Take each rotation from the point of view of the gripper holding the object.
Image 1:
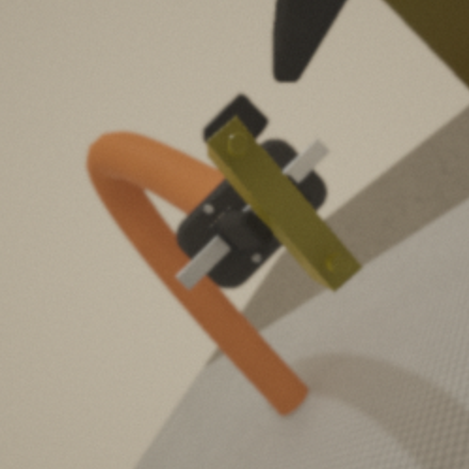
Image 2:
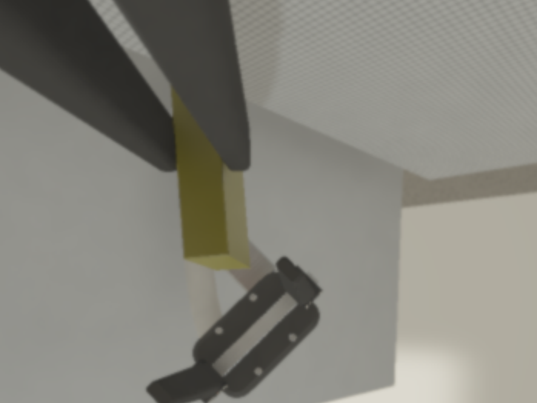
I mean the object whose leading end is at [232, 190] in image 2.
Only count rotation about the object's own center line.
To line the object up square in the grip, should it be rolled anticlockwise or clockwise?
clockwise
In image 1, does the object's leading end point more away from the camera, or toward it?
toward
